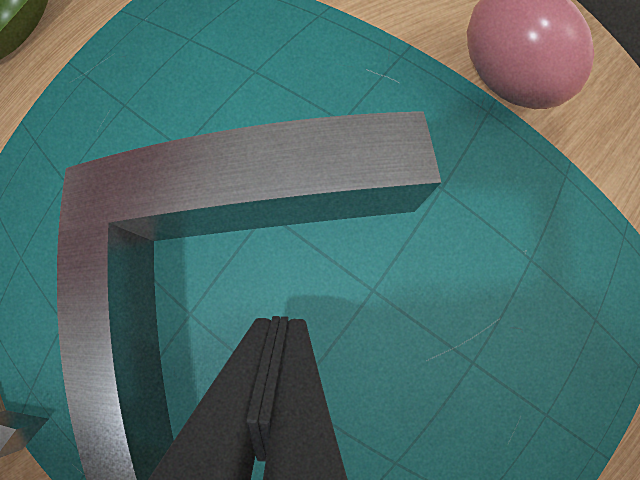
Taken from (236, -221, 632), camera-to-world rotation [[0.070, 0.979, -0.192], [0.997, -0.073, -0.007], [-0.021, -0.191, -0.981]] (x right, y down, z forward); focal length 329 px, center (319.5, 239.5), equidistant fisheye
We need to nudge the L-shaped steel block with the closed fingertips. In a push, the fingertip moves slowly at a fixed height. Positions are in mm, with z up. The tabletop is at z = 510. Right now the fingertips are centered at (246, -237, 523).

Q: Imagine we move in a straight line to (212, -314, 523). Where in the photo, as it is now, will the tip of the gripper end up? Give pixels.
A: (94, 251)

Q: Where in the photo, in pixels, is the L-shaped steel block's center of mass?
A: (176, 261)

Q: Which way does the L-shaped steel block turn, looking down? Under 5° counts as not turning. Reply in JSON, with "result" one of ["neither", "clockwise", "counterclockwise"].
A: {"result": "clockwise"}

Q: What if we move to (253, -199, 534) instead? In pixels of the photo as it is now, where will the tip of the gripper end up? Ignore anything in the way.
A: (405, 353)

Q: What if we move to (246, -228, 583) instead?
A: (287, 375)

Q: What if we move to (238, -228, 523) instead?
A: (307, 311)
